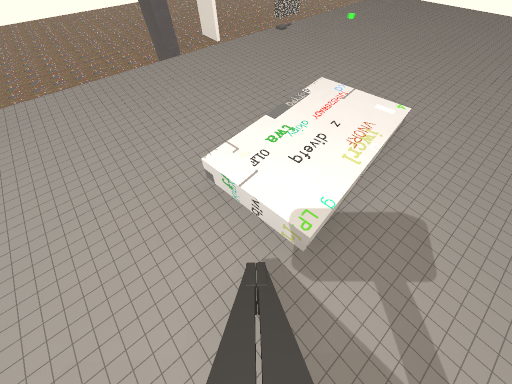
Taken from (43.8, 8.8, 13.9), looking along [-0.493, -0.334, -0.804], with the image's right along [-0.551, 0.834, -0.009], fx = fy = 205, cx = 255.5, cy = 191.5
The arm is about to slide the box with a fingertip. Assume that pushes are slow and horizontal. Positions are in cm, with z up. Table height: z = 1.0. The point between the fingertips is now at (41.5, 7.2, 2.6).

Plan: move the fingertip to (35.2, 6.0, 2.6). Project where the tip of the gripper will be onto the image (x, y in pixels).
(291, 187)

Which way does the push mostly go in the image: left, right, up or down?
up

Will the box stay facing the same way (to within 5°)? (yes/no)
yes

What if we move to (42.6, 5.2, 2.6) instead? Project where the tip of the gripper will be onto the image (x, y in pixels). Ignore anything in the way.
(213, 273)

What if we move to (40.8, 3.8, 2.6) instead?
(215, 233)
